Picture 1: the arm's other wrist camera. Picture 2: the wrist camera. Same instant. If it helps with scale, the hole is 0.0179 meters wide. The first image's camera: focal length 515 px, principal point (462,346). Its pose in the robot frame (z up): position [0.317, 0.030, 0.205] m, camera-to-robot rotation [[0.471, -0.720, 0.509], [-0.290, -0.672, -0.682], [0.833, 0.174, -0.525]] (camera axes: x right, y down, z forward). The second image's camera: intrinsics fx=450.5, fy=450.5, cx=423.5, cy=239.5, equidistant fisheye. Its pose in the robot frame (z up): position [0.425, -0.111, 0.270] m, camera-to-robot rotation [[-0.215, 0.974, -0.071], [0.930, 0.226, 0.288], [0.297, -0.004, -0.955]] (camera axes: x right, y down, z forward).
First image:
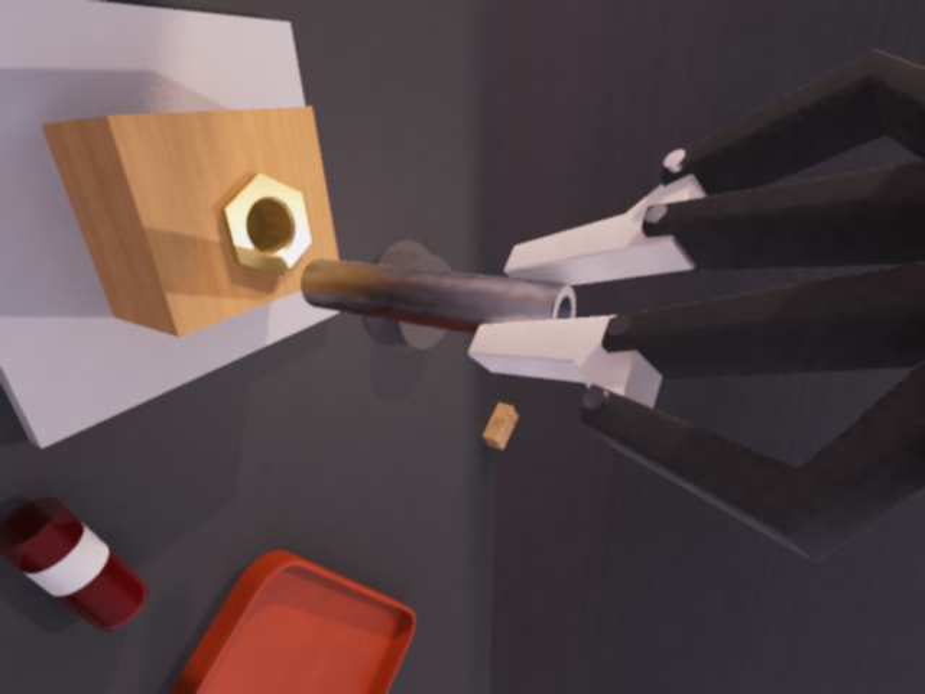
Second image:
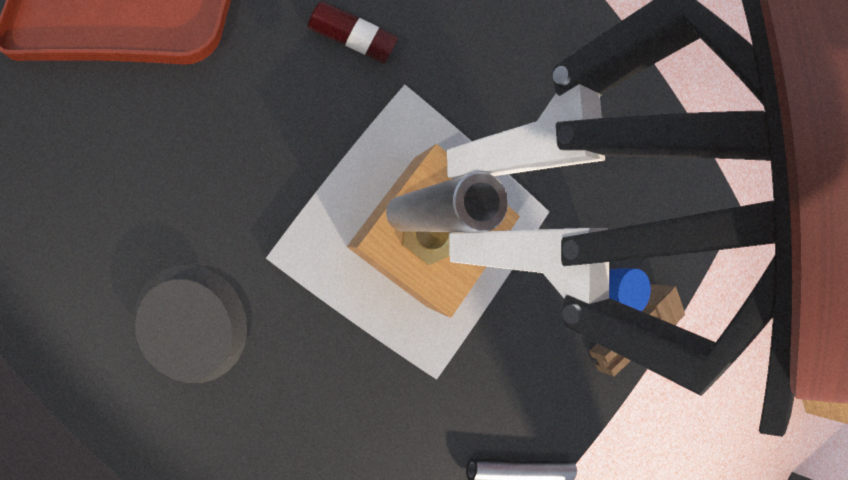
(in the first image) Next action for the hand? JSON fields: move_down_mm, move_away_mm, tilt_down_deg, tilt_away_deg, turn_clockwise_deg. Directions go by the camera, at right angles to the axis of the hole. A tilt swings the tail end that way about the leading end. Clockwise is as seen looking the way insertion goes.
{"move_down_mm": -17.0, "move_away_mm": -11.2, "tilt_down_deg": 1, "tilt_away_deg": -1, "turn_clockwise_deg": 0}
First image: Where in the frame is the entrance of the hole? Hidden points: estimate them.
(271,226)
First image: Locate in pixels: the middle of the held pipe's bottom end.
(319,283)
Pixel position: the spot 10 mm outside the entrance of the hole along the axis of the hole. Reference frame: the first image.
(291,228)
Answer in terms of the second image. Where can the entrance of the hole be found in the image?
(433,231)
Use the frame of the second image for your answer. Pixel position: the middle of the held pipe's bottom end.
(403,213)
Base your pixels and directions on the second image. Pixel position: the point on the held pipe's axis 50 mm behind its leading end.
(437,208)
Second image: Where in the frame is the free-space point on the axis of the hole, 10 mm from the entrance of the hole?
(439,231)
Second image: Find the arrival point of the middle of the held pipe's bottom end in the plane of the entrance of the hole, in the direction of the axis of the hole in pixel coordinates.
(397,214)
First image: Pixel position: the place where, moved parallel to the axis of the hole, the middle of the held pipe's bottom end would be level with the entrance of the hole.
(295,279)
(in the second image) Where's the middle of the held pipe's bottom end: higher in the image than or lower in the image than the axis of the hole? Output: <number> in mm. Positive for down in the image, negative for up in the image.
-10.8
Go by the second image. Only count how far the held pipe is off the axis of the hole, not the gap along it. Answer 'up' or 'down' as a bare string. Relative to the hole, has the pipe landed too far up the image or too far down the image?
up
